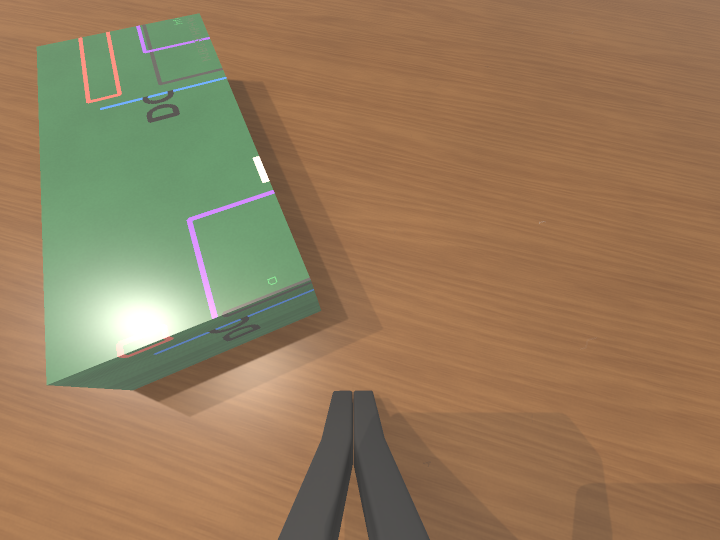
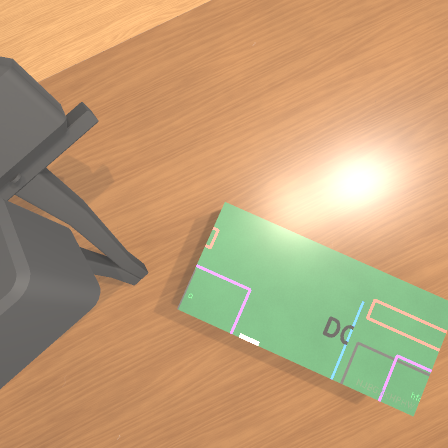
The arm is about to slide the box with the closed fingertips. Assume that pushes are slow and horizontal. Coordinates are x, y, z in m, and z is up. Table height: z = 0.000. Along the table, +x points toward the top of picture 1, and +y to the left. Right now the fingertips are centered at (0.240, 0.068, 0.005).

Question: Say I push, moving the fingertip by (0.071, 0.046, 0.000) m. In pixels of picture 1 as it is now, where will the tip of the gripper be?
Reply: (251, 228)

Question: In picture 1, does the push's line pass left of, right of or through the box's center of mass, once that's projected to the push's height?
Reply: Right of it

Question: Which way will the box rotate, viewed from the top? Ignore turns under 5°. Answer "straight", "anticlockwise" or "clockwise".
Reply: anticlockwise
